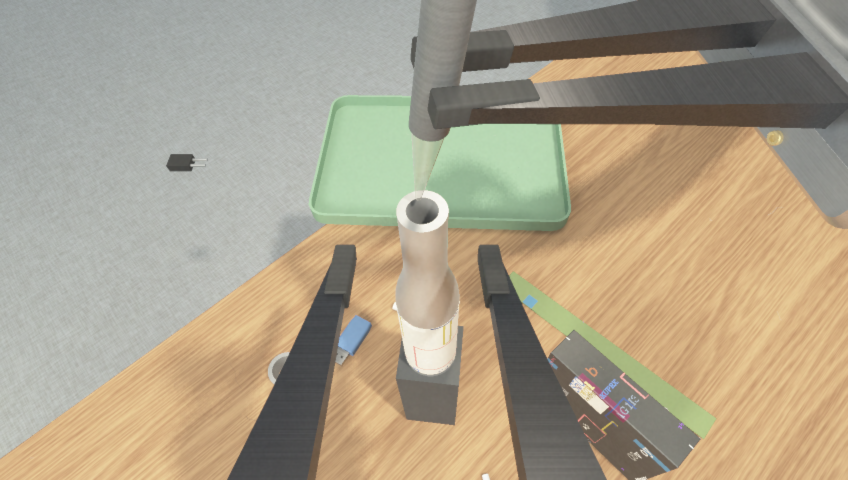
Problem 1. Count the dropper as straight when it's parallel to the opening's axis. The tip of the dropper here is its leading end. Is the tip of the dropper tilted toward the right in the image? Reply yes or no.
no
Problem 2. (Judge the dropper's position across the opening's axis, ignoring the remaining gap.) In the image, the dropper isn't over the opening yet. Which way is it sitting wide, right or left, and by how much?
Left, 1.2 mm
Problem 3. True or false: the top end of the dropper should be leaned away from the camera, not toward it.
True
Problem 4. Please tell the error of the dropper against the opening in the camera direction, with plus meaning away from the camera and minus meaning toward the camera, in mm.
+3.1 mm
